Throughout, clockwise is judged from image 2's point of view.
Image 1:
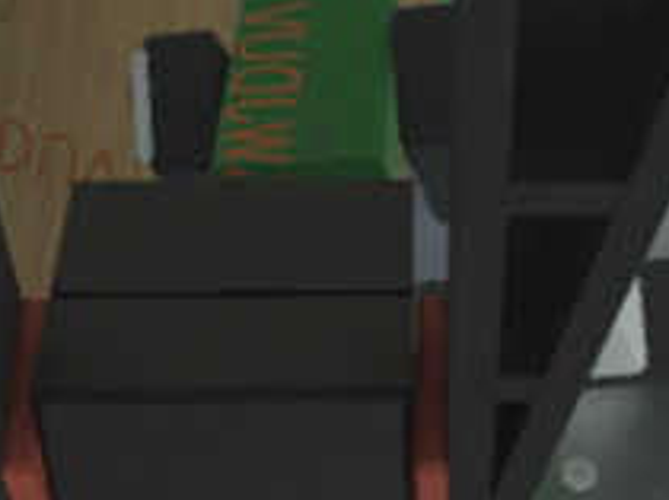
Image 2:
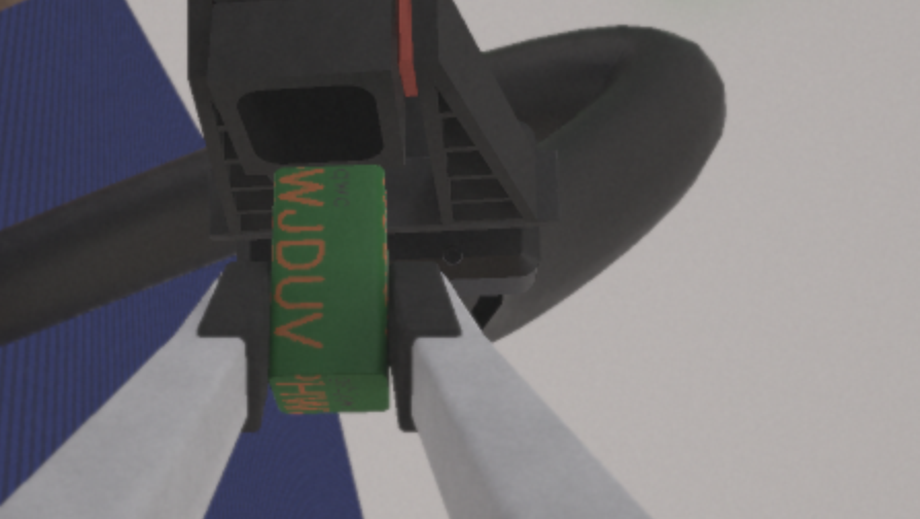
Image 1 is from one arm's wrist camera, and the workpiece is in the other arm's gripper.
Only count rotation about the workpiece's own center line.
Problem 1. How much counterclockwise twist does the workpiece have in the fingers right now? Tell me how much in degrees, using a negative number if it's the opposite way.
3.8
